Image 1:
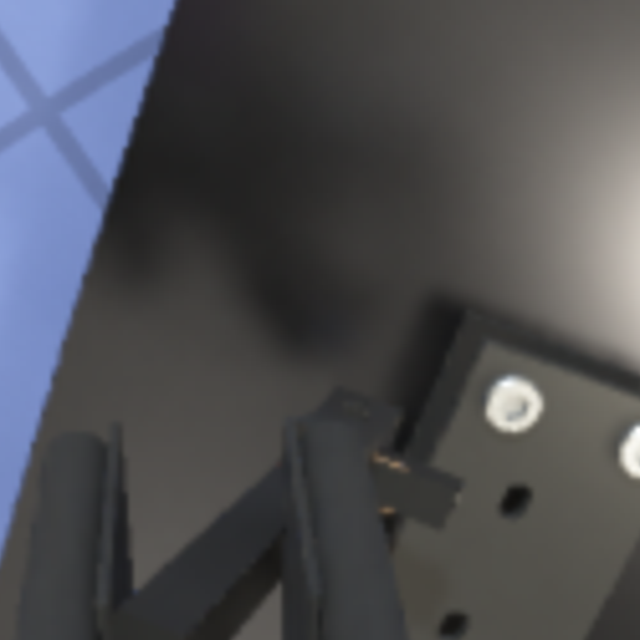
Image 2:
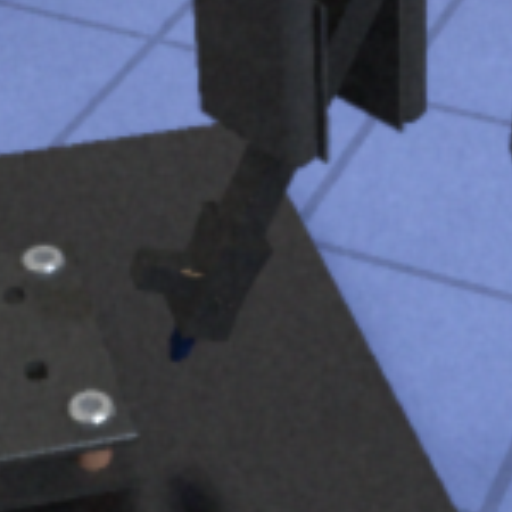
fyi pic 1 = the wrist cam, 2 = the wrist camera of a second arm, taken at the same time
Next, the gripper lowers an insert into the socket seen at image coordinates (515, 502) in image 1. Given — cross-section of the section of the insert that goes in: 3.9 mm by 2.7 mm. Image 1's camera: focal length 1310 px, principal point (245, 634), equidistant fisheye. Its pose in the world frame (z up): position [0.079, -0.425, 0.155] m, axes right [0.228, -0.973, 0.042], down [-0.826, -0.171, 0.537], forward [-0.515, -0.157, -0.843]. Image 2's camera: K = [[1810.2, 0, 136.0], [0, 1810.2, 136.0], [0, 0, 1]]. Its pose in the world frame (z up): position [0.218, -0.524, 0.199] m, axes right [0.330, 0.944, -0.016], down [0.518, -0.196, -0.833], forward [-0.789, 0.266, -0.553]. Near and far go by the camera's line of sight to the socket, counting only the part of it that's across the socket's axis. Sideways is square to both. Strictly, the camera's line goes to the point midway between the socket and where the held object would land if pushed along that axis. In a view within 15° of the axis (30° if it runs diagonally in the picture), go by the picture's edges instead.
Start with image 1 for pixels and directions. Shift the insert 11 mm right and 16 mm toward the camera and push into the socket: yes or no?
No. That move goes the wrong way. Tilt the insert's rear end 14° right and 17° away from the camera, pivoting on its tip. Roll it 3° clockwise, as seen from its rear end. Shift the insert 11 mm right and 16 mm away from the camera. Then push it straight in.

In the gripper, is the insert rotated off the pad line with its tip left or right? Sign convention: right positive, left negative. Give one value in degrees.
20

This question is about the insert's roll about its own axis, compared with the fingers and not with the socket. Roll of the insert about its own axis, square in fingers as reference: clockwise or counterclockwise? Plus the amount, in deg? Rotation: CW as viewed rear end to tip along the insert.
Can't tell exactly from this view: probably between 25° clockwise and 10° counterclockwise. A closer look or another angle would help.

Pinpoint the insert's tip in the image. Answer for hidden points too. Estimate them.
(371, 425)

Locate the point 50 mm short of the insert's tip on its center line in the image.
(224, 578)

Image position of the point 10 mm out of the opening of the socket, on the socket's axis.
(535, 544)

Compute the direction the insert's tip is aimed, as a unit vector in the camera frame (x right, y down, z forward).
[0.30, -0.37, 0.88]

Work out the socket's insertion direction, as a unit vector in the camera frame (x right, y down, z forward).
[-0.04, -0.54, 0.84]

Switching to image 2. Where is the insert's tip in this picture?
(173, 358)

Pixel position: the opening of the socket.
(36, 370)

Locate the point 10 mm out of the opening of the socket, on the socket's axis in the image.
(32, 316)

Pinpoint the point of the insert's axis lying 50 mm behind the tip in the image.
(313, 74)

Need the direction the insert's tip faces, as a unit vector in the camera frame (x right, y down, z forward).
[-0.36, 0.80, 0.48]

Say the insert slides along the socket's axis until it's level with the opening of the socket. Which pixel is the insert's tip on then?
(173, 365)

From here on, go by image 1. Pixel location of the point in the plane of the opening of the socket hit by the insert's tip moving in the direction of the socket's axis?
(369, 420)
